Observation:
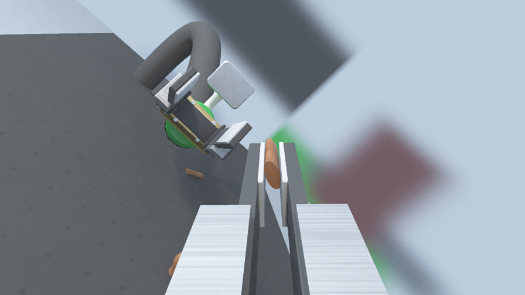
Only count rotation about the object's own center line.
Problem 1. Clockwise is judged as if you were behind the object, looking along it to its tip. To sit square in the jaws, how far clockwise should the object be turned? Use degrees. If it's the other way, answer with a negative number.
+18
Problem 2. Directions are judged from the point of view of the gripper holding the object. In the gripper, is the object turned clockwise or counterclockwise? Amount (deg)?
Counterclockwise, 18 degrees
